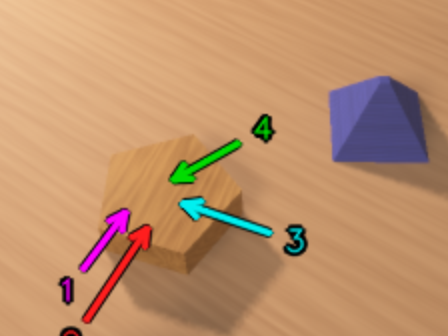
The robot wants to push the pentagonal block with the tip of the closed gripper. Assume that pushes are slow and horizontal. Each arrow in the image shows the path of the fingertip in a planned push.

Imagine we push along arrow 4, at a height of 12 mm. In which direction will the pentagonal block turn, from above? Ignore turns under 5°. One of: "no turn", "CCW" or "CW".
CCW
